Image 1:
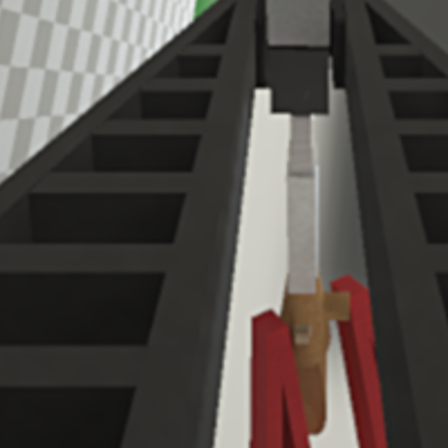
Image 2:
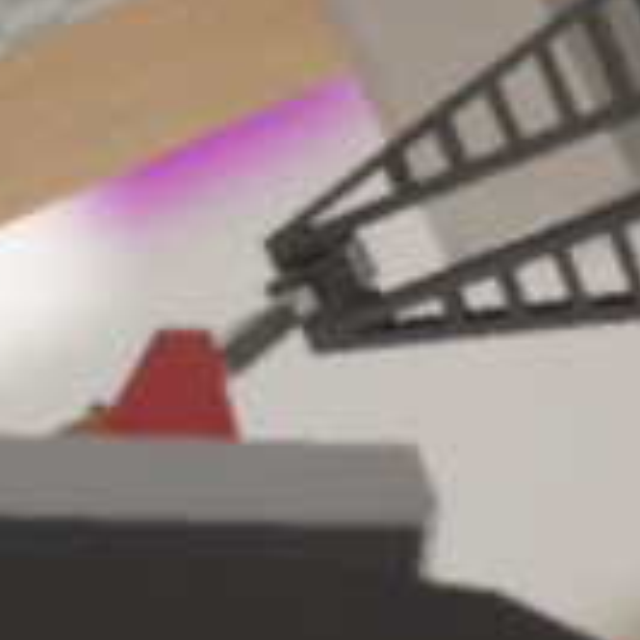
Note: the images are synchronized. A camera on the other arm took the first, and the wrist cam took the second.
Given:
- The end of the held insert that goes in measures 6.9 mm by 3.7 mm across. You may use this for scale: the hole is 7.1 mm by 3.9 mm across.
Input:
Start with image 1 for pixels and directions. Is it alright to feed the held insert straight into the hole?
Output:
Yes. It's lined up and straight, so guide it straight in.

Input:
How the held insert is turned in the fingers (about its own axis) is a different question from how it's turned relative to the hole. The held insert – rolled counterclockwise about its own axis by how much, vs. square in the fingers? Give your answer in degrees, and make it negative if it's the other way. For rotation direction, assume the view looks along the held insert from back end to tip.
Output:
30
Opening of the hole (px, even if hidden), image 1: [301, 91]
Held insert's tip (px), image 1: [301, 104]
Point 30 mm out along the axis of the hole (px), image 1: [302, 227]
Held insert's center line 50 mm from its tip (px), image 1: [303, 314]
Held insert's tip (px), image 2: [297, 301]
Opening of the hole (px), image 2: [302, 297]
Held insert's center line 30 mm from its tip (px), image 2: [229, 354]
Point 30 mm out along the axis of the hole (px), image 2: [235, 348]
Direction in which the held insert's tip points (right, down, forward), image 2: [0.42, -0.37, 0.83]
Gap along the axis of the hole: 3 mm
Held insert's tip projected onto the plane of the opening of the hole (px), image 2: [302, 297]
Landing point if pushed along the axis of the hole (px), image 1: [301, 91]
